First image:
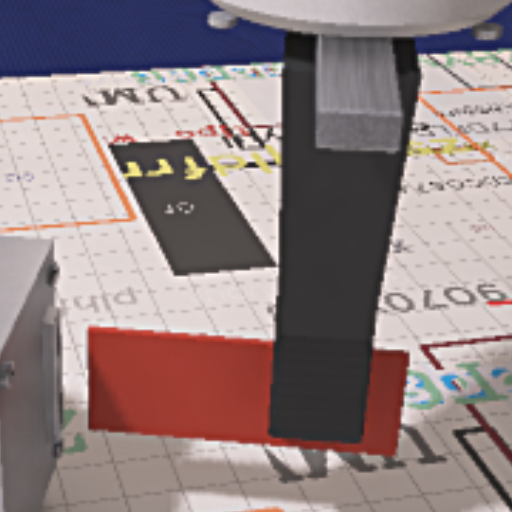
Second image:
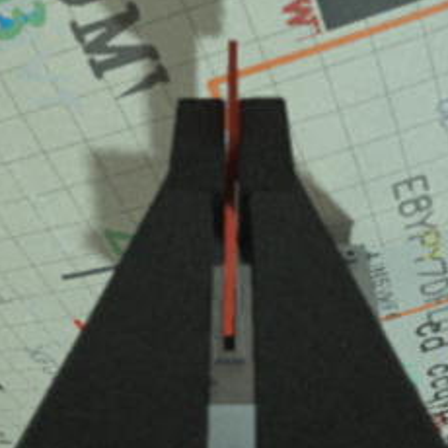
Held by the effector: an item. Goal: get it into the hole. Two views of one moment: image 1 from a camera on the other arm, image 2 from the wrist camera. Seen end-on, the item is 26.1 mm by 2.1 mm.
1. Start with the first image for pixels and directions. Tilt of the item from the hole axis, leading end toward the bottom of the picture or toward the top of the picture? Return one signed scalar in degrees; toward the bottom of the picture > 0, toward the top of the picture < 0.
0
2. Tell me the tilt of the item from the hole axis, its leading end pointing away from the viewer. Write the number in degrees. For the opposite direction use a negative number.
0
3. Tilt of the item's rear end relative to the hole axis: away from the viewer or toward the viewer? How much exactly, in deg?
0 degrees
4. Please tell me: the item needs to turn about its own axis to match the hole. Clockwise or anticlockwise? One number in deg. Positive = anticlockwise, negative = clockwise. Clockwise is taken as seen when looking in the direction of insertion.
0
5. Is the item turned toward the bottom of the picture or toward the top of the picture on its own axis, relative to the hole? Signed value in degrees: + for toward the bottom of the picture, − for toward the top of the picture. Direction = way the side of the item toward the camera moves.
0
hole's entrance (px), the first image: (59, 377)
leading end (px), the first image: (88, 378)
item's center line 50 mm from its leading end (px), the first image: (315, 397)
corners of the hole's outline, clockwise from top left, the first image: (59, 320), (62, 423), (59, 431), (56, 327)
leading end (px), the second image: (228, 296)
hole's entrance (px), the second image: (229, 311)
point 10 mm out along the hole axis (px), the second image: (230, 287)
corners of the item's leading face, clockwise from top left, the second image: (224, 261), (232, 261), (232, 335), (224, 335)
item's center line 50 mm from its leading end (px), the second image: (231, 144)
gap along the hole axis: 6.4 mm
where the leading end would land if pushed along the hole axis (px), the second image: (228, 311)
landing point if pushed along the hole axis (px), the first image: (60, 376)
